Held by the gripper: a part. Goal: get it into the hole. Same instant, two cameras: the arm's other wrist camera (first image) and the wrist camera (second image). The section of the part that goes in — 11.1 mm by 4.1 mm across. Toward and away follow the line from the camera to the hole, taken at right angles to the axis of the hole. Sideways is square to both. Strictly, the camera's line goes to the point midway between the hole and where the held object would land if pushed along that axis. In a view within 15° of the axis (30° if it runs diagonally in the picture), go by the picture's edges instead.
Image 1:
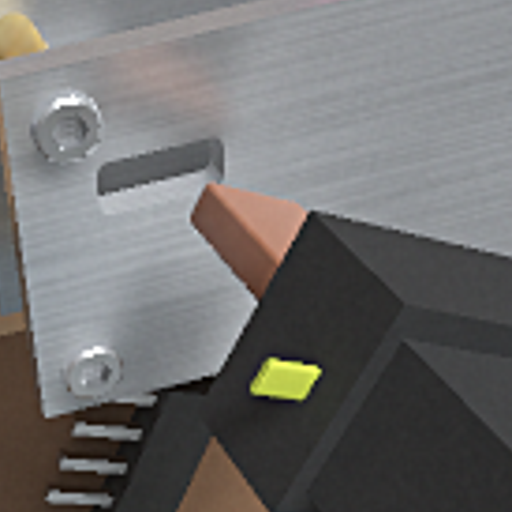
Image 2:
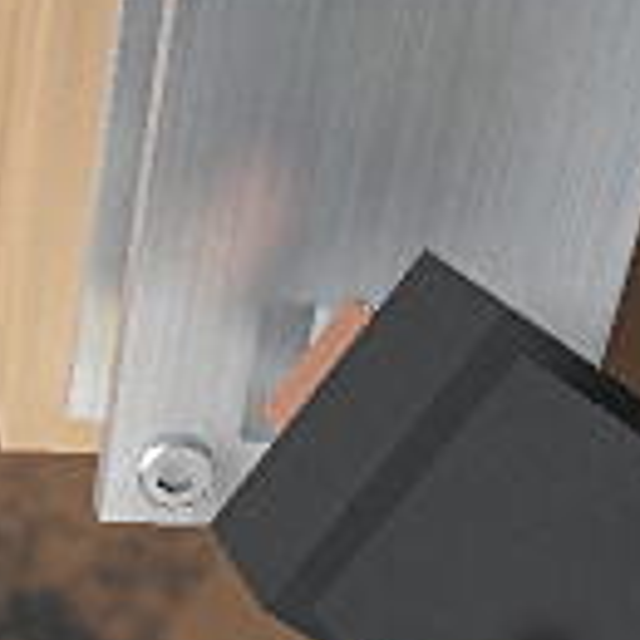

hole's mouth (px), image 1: (161, 176)
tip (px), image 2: (324, 365)
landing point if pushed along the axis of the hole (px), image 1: (209, 165)
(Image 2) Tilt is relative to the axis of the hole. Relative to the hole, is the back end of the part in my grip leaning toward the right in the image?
Yes
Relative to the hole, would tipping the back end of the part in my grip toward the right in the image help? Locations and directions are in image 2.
No
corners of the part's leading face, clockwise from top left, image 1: (207, 181), (297, 203), (277, 239), (188, 219)
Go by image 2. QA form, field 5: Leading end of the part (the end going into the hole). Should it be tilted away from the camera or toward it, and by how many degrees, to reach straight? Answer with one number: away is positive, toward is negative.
-3°
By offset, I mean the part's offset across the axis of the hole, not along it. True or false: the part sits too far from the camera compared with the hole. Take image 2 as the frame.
False
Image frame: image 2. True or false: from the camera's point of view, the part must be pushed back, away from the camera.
True
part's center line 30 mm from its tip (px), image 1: (430, 413)
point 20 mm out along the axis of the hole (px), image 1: (238, 288)
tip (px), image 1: (243, 211)
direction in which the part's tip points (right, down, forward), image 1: [-0.33, -0.62, 0.71]
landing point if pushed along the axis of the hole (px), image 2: (295, 320)
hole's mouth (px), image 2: (284, 374)
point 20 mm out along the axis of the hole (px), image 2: (352, 491)
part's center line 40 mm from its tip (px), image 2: (561, 599)
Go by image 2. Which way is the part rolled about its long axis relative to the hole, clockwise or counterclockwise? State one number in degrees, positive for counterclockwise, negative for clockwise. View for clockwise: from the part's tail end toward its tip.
-30
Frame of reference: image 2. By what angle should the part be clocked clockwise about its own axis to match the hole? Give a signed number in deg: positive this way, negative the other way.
-30
